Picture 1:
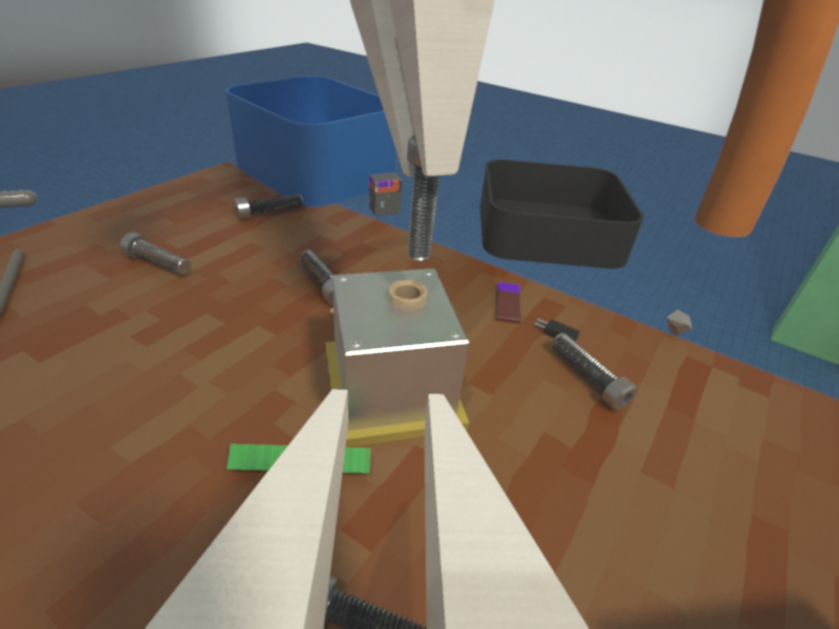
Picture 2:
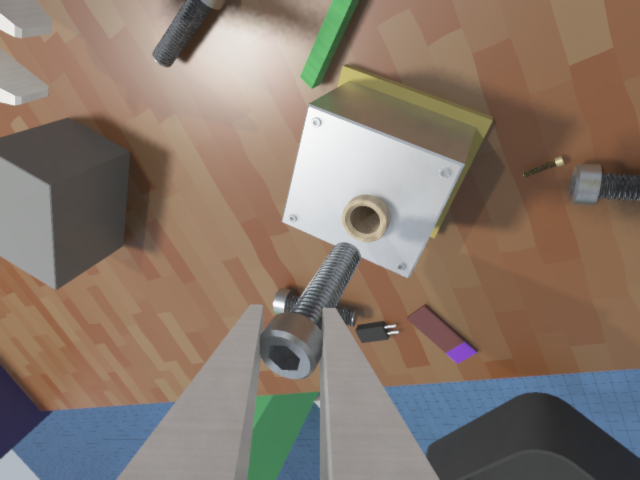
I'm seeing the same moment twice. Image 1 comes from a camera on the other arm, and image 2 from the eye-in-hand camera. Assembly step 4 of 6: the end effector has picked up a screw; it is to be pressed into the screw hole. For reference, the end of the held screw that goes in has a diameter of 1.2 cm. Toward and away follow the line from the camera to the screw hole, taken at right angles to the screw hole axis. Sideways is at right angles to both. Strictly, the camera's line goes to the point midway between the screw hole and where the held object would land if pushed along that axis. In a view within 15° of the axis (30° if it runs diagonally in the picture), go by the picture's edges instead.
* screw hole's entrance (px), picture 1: [408, 289]
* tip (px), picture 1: [418, 254]
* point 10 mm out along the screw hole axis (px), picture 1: [409, 273]
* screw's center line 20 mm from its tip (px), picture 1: [422, 217]
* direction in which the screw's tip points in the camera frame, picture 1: [-0.09, 0.80, 0.59]
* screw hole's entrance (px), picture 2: [363, 221]
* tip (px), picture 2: [346, 254]
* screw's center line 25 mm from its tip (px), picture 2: [323, 292]
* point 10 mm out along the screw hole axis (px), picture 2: [356, 232]
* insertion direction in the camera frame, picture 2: [0.37, -0.47, 0.80]
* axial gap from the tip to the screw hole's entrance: 20.2 mm
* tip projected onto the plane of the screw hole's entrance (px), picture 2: [362, 230]
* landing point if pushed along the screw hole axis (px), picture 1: [415, 288]

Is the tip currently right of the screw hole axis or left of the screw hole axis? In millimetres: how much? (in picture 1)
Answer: 4.0 mm right

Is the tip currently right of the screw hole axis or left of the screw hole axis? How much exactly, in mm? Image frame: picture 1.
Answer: 4.0 mm right

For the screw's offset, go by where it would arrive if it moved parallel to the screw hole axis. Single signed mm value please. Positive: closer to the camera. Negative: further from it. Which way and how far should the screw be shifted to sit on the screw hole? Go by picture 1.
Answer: 1.7

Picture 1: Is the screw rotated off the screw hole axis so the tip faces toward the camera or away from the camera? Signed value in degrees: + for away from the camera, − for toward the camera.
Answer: -1

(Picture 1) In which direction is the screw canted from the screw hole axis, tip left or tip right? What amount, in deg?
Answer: 1 degree left

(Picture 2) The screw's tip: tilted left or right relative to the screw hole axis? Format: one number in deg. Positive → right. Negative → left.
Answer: -1

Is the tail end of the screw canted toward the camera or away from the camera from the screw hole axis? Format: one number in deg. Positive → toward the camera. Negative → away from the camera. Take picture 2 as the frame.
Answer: -1

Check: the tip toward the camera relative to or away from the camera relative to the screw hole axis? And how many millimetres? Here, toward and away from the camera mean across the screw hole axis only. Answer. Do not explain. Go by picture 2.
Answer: 4.1 mm away

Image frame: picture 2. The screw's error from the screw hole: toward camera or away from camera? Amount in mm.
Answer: Away from camera, 4.1 mm.
